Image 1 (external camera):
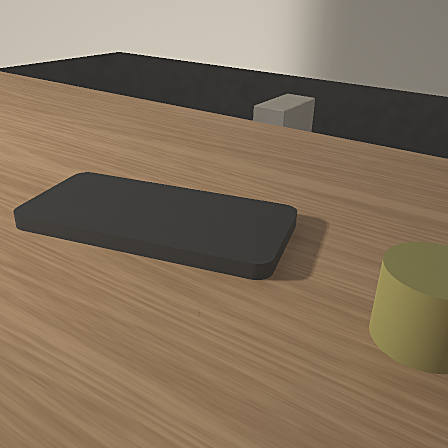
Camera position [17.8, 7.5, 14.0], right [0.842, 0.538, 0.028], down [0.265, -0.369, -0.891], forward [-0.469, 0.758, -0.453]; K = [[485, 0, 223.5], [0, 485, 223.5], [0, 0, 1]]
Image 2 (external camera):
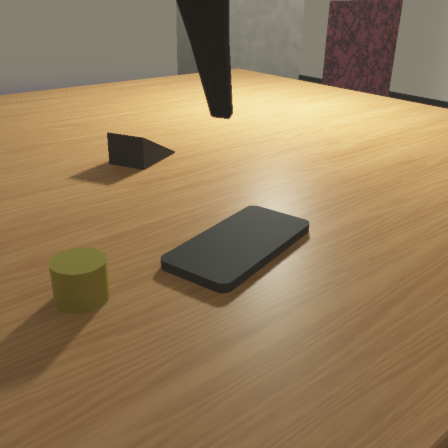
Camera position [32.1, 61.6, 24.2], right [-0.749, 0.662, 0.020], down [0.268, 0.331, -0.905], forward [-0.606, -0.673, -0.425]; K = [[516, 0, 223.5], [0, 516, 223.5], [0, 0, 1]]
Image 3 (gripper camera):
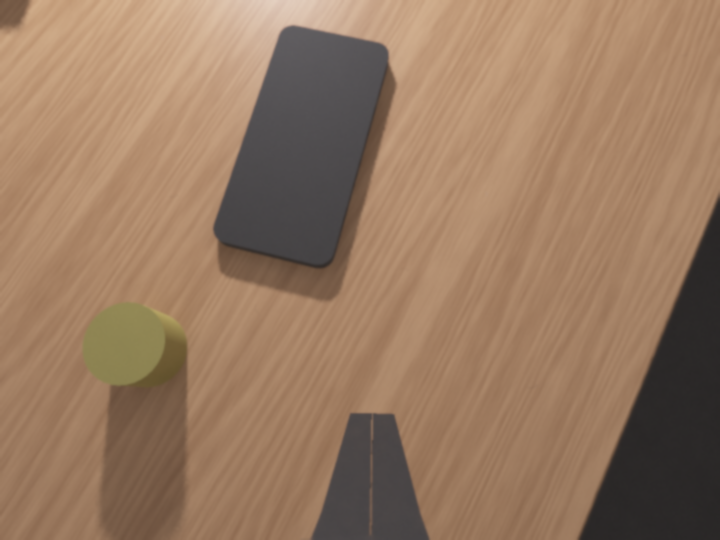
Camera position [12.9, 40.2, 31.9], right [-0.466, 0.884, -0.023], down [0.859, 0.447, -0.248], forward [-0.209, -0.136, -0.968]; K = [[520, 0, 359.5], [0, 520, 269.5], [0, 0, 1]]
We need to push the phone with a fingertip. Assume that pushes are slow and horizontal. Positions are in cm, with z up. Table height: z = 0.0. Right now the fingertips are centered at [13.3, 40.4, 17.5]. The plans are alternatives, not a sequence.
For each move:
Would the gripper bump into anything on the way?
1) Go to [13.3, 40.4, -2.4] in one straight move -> Yes
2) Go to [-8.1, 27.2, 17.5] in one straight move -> No
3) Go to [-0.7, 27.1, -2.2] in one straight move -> Yes
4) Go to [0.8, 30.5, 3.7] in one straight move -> No
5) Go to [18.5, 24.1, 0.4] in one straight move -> Yes
